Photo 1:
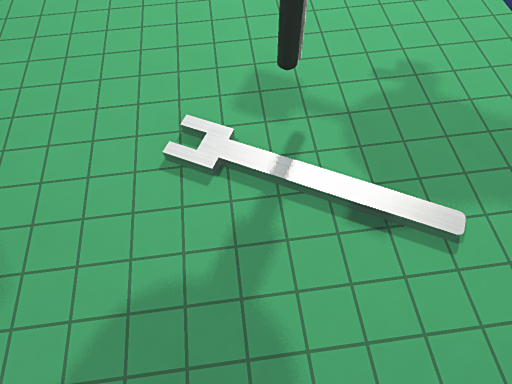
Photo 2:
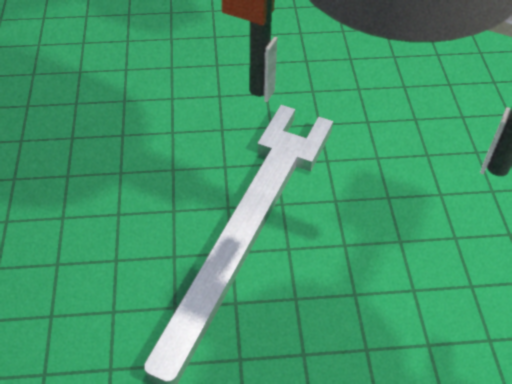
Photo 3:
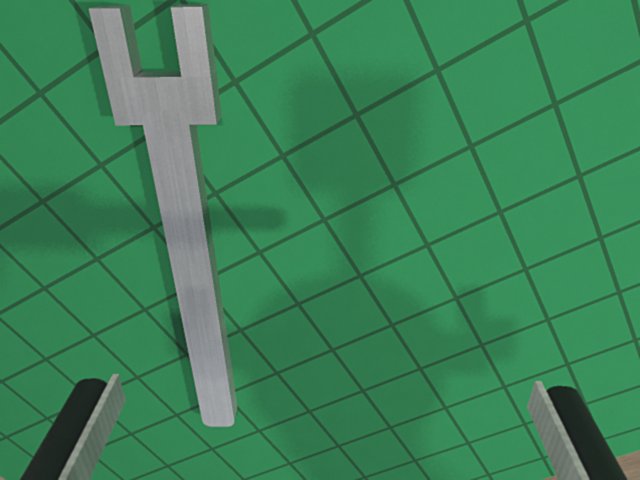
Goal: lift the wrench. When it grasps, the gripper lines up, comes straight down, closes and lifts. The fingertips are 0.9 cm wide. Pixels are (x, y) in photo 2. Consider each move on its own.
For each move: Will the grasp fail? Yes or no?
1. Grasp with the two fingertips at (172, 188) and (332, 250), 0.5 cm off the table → No
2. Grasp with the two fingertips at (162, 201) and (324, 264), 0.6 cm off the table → No
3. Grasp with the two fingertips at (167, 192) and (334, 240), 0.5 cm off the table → No
